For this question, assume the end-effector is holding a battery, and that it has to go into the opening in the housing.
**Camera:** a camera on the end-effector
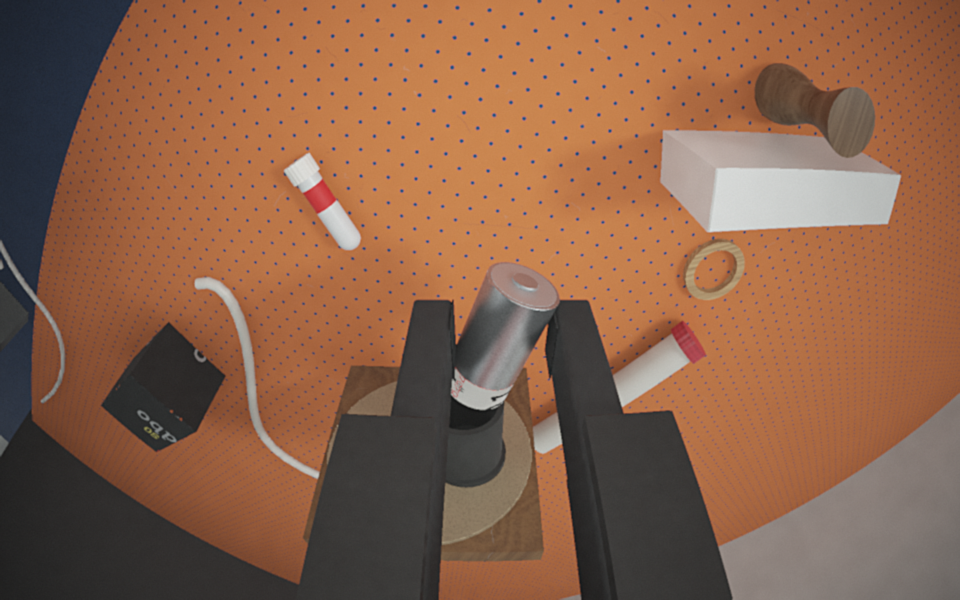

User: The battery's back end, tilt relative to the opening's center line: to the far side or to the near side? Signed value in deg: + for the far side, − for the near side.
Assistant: 0

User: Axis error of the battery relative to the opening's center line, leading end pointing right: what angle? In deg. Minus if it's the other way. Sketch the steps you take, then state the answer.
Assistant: Leading end at [475, 384]
50 mm back along its center line: [524, 283]
If it were straight, that would be at [473, 278]
The difference has a component of 51.2 px right
At about 3.07 px/mm, that's 51.2 / 3.07 = 16.7 mm
Its back end leans asin(16.7 / 50) = 20° that way, so its leading end points left
Answer: -20

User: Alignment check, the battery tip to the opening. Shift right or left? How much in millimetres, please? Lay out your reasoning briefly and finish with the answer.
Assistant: Leading end at [475, 384], opening at [463, 402]
Gap along the axis ≈ 10.6 mm
Pushed straight in, it lands at [475, 401]
Its miss has a component of 11.7 px right
Scale that way ≈ 2.43 px/mm
Offset = 11.7 / 2.43 = 4.8 mm
Answer: Left, 4.8 mm

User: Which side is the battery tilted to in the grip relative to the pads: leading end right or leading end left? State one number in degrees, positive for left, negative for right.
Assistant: +19

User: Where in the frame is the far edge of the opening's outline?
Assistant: [463, 378]

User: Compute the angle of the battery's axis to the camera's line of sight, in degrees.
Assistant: 47 deg

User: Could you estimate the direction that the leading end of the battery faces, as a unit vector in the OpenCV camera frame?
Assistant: [-0.33, 0.78, 0.53]

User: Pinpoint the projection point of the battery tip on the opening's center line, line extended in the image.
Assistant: [463, 385]

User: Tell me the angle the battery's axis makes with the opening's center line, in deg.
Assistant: 20 deg
